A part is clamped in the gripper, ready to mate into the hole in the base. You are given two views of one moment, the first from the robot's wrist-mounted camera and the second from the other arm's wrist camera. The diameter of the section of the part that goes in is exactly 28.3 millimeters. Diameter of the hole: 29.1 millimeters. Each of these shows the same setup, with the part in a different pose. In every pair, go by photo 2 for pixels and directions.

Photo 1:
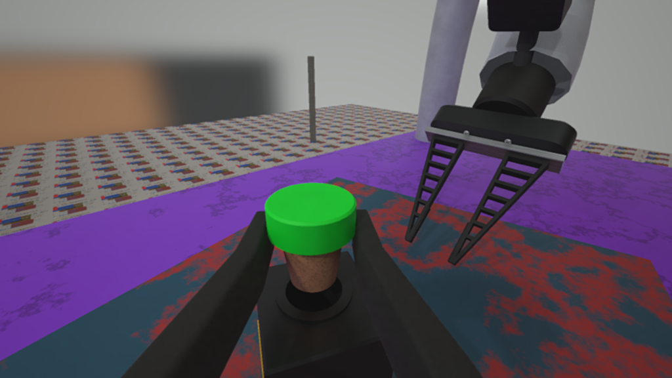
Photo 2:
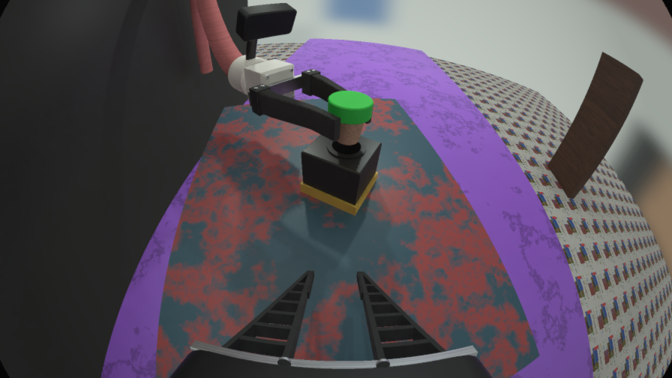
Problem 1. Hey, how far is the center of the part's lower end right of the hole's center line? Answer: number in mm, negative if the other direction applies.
0.0
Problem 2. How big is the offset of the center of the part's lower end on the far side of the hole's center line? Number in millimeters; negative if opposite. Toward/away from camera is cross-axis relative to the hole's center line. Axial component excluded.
0.0
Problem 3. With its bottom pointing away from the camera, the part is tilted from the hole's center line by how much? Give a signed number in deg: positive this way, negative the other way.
0
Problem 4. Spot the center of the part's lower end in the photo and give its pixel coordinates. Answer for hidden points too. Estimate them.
[347, 138]

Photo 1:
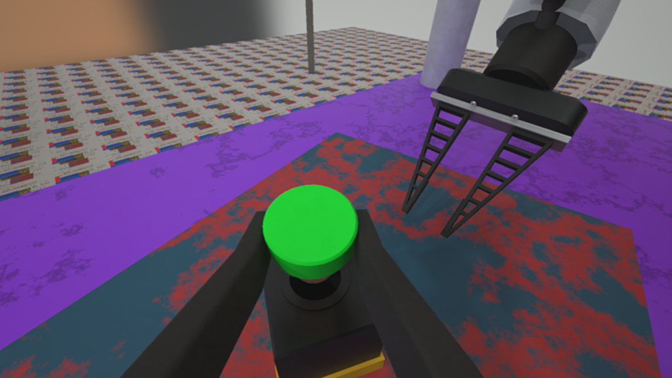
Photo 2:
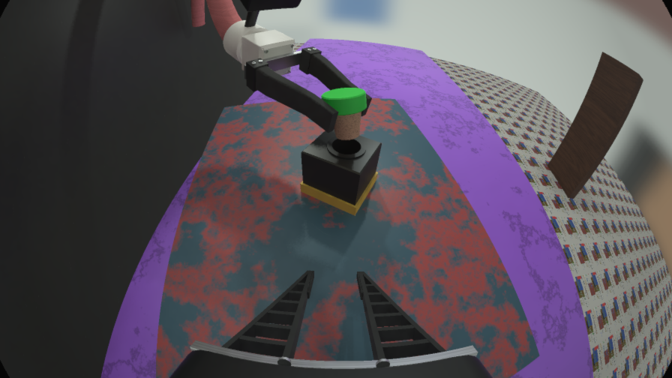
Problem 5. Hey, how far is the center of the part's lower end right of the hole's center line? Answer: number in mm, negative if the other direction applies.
0.1
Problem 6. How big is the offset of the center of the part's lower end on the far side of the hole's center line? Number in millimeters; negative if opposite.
0.2
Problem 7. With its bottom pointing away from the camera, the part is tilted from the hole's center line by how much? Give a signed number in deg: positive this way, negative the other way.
-8
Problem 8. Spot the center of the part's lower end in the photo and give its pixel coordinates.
[347, 134]

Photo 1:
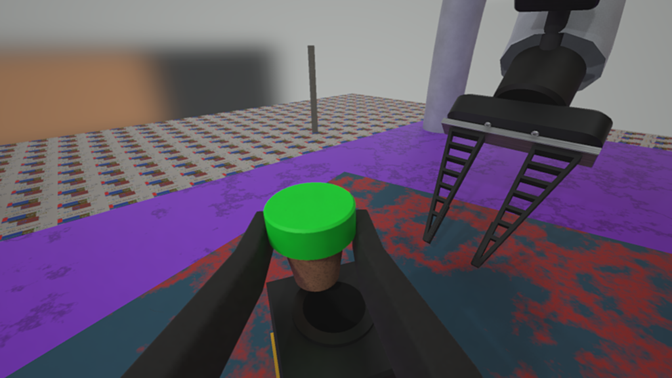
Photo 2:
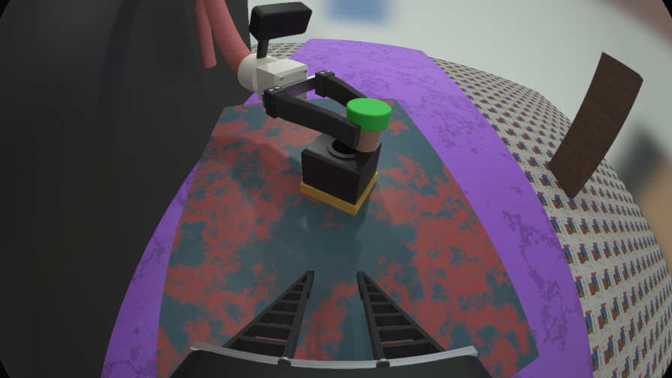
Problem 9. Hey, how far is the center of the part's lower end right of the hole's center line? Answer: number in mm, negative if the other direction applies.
17.4
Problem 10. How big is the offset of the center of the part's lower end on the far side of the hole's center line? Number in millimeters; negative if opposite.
-2.9
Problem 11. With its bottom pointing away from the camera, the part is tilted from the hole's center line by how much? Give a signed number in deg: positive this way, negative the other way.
-3
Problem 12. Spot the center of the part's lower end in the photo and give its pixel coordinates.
[364, 145]

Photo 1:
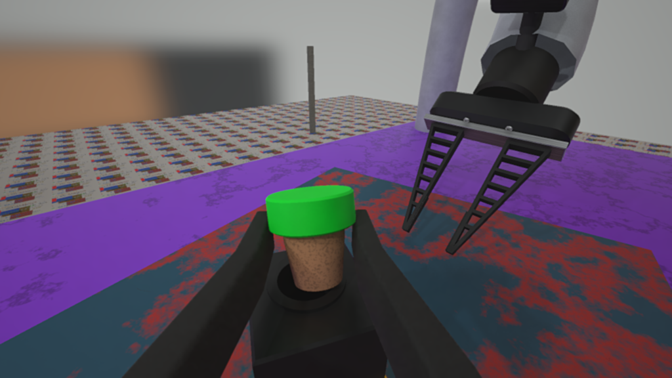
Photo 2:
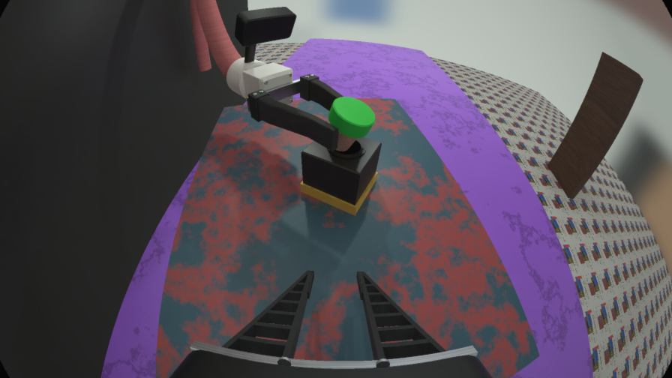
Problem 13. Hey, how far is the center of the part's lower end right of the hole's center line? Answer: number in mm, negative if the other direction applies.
-8.0
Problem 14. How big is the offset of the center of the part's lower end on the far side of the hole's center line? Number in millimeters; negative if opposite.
-1.3
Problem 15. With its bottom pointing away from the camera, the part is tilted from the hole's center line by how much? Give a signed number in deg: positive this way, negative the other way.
8
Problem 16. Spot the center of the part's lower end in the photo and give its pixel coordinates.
[338, 142]

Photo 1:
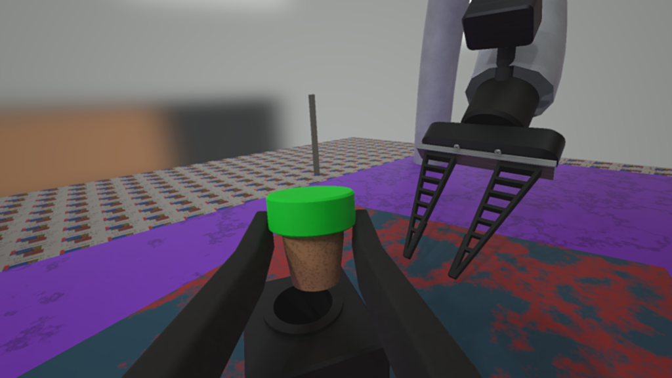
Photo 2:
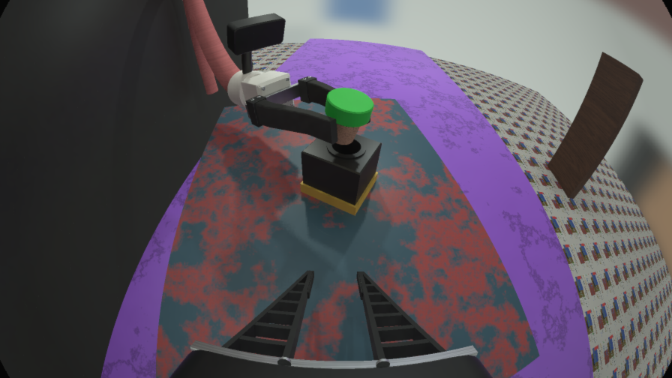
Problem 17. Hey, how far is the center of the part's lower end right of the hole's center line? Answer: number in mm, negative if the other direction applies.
-5.5
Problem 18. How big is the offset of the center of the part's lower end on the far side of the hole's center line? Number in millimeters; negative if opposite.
-4.9
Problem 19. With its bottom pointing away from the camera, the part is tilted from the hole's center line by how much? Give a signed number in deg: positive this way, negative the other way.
6
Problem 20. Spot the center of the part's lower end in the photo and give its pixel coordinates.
[341, 136]

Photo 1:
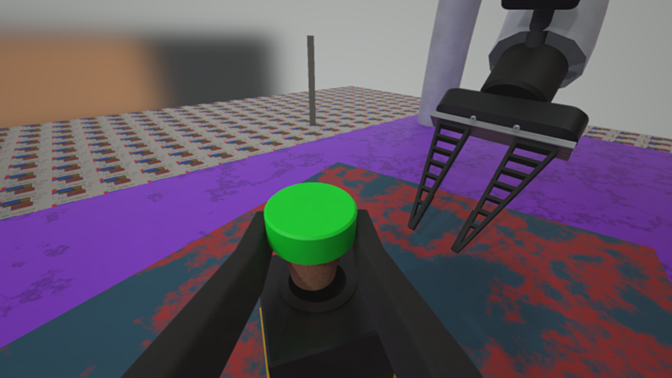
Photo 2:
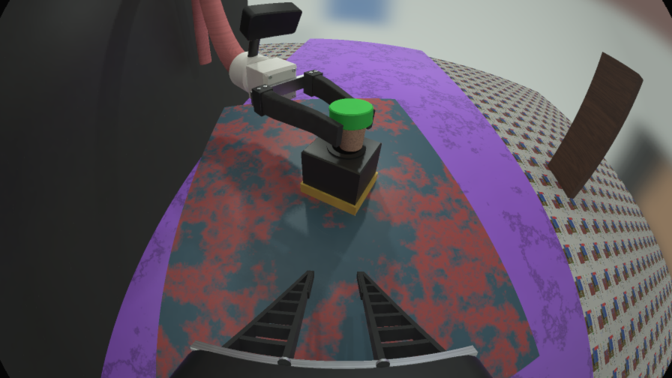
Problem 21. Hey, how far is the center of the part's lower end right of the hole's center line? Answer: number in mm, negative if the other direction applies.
4.2
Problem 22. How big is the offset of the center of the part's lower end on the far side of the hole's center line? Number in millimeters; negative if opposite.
-0.5
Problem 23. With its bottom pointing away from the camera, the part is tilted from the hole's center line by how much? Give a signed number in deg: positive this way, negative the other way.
-3
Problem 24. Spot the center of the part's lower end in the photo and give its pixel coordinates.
[350, 145]
